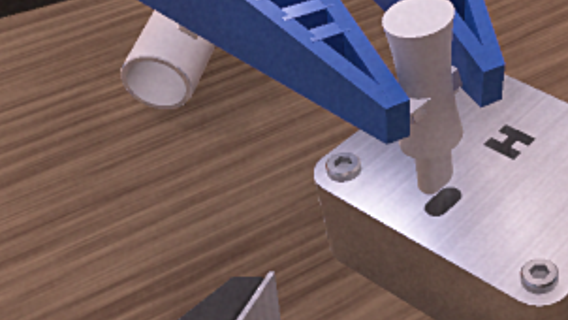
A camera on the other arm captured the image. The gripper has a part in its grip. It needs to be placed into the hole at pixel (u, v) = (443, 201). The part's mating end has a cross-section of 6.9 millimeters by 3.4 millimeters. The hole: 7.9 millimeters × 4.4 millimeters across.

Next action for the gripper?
Move the part 1 mm right and 7 mm away from the camera. Then guide it straight in.
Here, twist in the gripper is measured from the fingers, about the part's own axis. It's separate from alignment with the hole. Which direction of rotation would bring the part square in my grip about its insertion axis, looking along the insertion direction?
Clockwise
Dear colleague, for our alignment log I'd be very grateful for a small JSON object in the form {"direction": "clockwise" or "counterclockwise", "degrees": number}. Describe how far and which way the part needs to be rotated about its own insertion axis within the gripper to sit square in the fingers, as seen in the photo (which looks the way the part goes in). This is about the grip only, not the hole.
{"direction": "clockwise", "degrees": 19}
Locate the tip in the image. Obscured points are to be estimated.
(436, 183)
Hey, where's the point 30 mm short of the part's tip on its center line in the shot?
(420, 31)
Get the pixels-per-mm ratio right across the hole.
5.7
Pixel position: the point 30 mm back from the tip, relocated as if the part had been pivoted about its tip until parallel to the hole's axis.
(421, 31)
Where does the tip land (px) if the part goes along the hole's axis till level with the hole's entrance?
(441, 232)
